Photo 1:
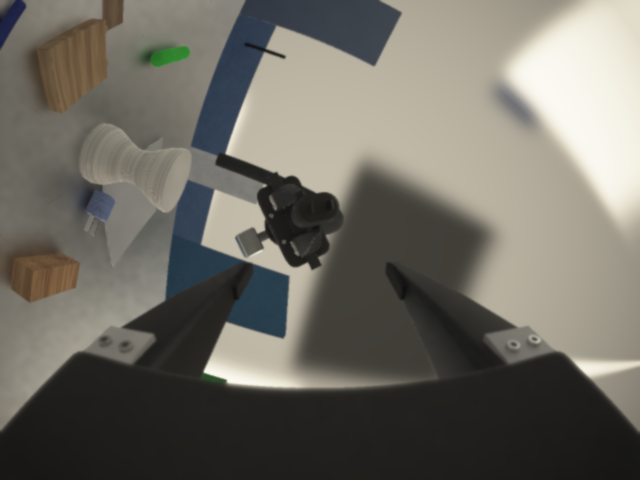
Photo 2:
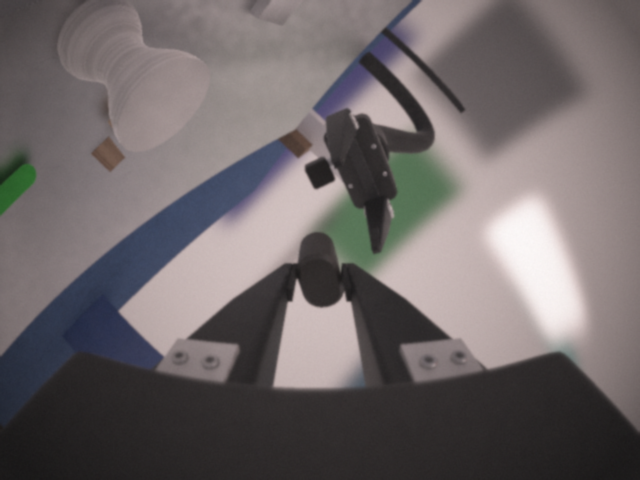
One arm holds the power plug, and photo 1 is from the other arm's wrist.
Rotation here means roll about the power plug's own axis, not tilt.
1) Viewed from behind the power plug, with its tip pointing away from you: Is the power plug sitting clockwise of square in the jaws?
no
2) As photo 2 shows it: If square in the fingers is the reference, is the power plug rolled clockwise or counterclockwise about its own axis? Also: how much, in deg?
15° counterclockwise
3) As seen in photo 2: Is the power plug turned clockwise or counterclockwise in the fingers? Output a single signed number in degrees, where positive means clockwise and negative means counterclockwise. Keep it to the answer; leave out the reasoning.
-15
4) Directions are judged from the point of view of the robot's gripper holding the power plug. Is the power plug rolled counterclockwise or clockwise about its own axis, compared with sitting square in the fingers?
counterclockwise
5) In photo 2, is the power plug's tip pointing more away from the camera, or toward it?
away
